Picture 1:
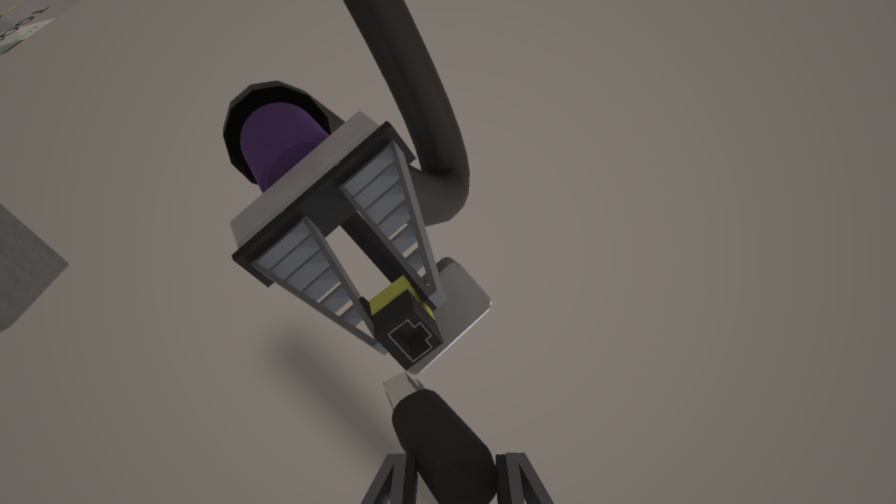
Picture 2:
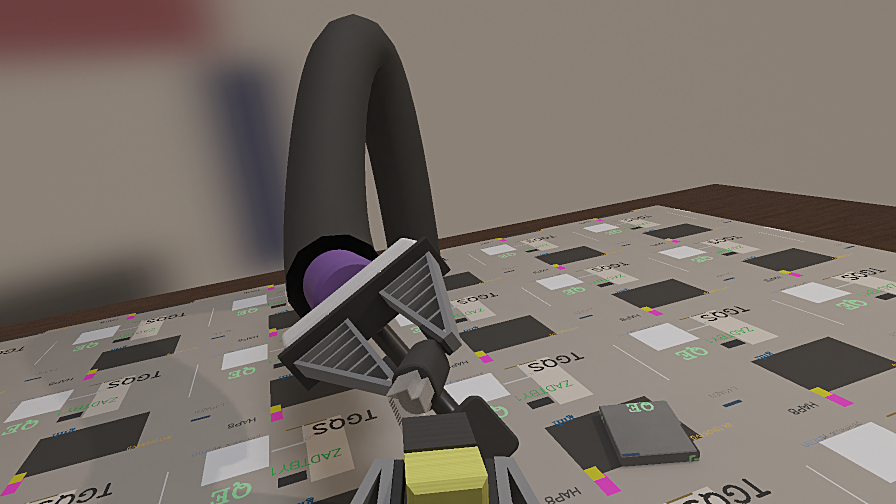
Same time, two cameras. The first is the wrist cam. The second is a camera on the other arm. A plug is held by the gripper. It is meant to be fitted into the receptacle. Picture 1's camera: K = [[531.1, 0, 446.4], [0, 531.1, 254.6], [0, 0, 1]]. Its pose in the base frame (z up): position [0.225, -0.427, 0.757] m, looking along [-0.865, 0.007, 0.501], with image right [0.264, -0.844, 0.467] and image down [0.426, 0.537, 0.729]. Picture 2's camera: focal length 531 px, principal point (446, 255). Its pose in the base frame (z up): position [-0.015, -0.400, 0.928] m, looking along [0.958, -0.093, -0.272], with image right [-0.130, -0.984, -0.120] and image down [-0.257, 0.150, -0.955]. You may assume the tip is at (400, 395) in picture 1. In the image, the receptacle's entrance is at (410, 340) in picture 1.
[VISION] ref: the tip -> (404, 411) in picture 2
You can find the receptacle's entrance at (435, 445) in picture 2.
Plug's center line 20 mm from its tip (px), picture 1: (427, 430)
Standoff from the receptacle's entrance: 0.0235 m
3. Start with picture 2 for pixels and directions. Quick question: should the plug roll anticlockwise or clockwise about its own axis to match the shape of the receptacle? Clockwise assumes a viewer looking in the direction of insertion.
Anticlockwise
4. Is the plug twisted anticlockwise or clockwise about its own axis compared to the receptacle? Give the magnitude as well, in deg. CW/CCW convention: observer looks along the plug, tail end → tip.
20.2 degrees clockwise
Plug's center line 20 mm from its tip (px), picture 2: (418, 383)
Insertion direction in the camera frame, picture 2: [0.11, 0.12, -0.99]
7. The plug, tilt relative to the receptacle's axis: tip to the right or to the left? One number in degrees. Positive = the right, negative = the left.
-14.5
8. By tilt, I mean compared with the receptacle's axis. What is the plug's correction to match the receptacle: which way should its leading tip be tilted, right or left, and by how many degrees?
Right, 14.5 degrees
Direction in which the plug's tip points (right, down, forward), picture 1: [-0.40, -0.17, 0.90]
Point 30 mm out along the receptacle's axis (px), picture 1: (425, 396)
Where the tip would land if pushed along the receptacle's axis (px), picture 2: (407, 452)
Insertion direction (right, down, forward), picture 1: [-0.20, -0.32, 0.93]
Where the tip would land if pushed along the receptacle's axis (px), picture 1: (391, 351)
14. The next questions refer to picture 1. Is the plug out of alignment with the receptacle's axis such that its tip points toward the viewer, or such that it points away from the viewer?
Away
